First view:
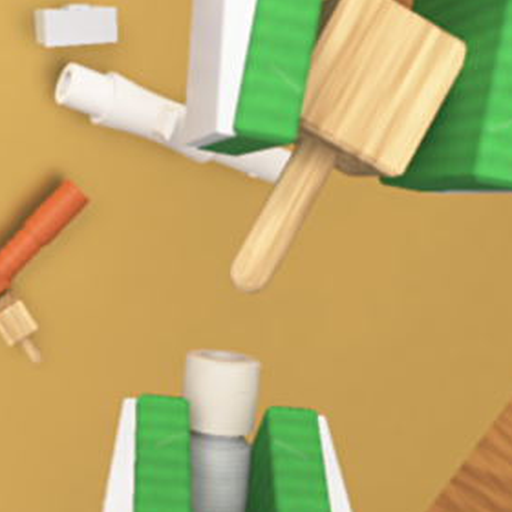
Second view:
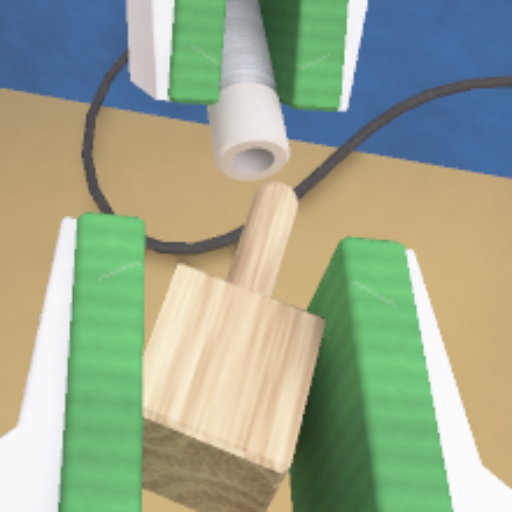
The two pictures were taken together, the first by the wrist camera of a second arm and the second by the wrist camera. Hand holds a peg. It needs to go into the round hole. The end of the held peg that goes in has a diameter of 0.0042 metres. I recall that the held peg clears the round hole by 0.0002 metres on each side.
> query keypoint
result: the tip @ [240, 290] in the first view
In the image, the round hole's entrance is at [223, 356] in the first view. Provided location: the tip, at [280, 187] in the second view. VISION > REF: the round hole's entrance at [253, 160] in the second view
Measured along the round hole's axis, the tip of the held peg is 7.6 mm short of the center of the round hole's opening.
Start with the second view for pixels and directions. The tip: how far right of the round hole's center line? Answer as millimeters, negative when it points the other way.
2
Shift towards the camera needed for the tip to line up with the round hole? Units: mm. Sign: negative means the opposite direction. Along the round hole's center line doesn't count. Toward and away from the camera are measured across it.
-6
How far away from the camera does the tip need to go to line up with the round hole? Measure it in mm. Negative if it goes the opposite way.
6
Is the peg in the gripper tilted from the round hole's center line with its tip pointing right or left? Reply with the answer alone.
Right
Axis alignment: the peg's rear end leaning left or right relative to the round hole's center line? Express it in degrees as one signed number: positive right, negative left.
-22
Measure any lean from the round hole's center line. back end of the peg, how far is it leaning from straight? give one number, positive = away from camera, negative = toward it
-9°
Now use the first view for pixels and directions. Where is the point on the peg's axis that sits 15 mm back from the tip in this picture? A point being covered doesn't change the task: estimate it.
[314, 155]
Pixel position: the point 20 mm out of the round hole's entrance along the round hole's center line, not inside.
[242, 166]
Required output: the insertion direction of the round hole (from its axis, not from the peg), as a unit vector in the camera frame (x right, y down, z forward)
[-0.09, 0.99, 0.04]
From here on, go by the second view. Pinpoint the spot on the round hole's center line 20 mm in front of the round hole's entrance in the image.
[284, 338]
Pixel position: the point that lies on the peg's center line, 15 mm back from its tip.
[240, 317]
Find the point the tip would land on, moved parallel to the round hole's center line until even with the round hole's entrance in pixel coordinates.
[267, 124]
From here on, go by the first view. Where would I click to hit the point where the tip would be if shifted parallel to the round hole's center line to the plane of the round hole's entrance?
[232, 367]
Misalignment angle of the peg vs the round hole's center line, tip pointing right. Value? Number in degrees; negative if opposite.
-23
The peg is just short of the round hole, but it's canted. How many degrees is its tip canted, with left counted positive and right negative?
+23°
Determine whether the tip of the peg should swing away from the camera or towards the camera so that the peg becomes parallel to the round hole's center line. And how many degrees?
4° away
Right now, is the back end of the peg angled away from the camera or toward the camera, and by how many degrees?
Away from the camera, 4 degrees
